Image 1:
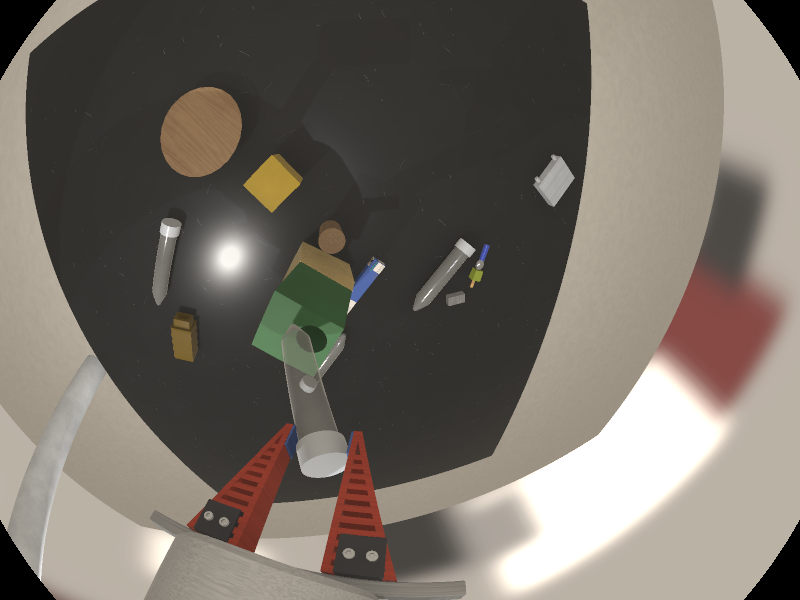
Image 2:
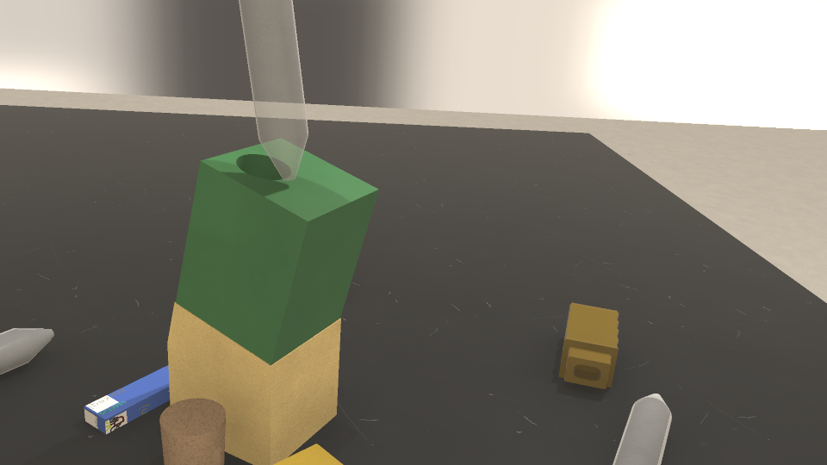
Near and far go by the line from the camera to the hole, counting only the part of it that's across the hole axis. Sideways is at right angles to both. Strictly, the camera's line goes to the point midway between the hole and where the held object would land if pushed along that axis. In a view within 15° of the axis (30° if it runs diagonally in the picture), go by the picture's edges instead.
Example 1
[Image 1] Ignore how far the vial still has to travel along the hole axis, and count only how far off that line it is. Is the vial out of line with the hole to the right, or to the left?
left

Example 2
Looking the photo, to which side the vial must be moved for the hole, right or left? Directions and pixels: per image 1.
Right

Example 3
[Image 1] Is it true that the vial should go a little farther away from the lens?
Yes

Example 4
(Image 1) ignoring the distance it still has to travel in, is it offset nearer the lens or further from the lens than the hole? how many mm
nearer the lens, 6 mm

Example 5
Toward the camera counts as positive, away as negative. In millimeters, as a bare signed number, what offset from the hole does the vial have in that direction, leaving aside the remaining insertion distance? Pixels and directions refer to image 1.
6

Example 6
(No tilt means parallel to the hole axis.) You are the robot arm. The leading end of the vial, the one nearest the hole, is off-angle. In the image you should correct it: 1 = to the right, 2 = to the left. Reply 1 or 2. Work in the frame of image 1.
1

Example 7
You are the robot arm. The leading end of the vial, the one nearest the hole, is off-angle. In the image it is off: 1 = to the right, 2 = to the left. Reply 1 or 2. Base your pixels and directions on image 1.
2

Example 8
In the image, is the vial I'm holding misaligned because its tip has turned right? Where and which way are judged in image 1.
No
